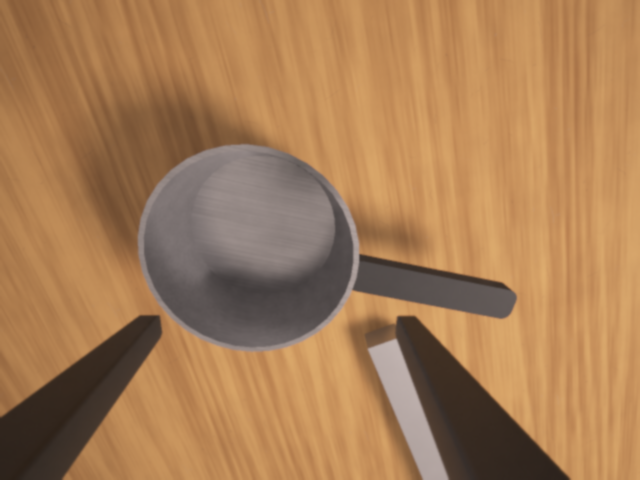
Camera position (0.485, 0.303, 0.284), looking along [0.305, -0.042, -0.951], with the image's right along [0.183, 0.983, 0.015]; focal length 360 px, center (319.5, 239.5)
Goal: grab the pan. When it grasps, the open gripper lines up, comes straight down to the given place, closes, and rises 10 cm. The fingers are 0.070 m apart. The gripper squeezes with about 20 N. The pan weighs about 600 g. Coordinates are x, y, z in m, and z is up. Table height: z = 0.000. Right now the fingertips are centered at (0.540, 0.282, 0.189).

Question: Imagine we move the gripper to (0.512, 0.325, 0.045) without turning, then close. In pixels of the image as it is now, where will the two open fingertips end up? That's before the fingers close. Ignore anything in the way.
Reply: (301, 158) and (408, 159)

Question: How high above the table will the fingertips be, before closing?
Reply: 0.045 m

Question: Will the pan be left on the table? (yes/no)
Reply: yes

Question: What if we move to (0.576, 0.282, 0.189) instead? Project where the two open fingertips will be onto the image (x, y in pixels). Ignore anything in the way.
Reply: (196, 420) and (408, 419)

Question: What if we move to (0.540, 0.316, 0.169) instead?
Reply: (279, 276) and (478, 277)

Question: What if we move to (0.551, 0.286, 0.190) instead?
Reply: (185, 356) and (413, 356)

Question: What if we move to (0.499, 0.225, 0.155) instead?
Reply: (12, 202) and (207, 203)
